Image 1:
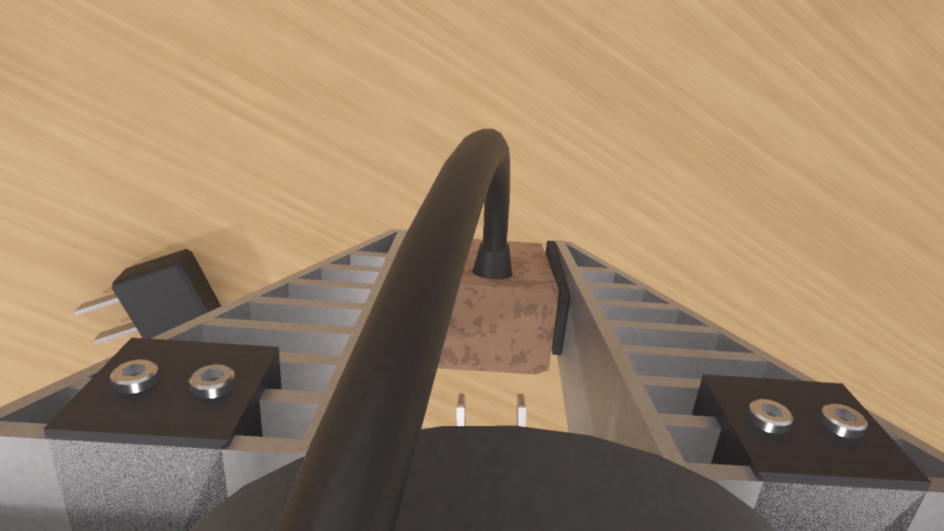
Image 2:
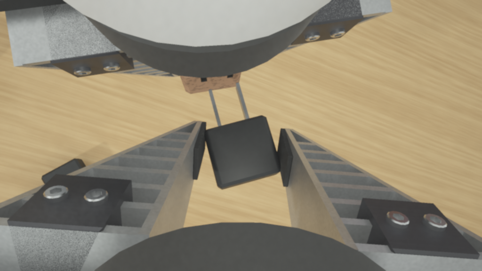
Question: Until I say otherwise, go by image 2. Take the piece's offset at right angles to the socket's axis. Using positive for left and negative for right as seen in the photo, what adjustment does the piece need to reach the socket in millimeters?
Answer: +2.1 mm
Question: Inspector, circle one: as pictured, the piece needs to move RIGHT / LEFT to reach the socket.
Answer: Left
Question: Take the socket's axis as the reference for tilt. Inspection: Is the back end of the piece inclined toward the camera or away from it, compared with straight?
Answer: The back end is inclined 5° toward the camera.
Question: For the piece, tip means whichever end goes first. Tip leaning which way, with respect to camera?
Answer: Away from the camera.
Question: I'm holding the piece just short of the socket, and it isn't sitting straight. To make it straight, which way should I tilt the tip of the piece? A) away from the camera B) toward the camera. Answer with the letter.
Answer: B
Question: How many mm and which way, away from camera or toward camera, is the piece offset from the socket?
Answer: 4.2 mm toward the camera.
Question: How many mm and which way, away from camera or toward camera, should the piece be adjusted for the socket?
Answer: 4.2 mm away from the camera.
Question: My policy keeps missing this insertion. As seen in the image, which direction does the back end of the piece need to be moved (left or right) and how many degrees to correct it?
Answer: Left, 5 degrees
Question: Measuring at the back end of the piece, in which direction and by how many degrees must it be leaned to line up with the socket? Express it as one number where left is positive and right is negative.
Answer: +5°
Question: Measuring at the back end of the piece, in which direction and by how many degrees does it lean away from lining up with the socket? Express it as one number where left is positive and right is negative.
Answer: -5°
